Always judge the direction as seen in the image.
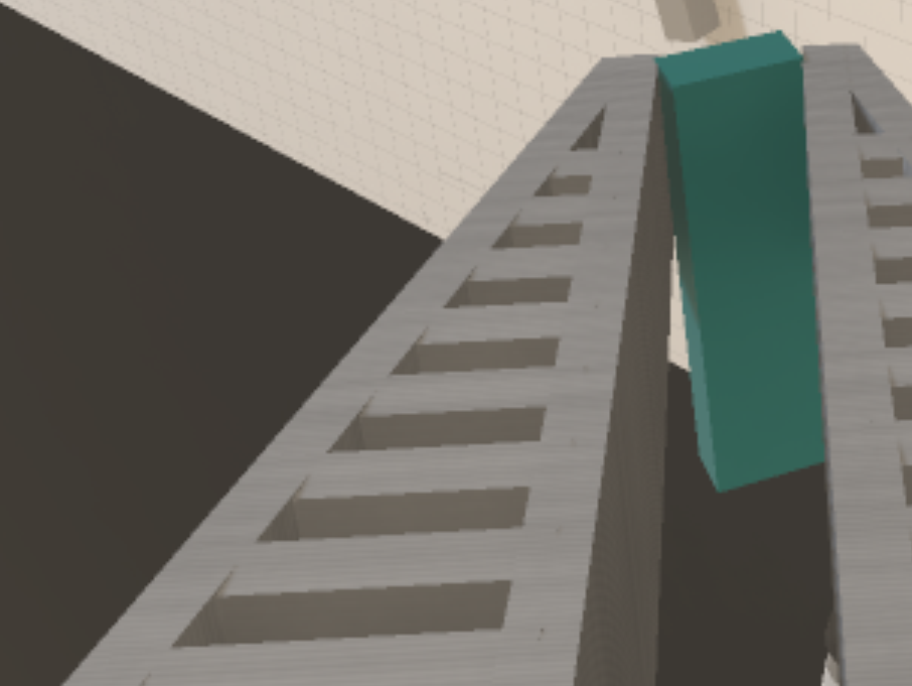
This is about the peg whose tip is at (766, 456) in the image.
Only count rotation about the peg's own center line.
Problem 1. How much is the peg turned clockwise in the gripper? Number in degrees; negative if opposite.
-18.2
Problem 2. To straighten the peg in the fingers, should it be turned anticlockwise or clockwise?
Clockwise
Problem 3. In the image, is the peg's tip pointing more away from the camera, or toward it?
Away
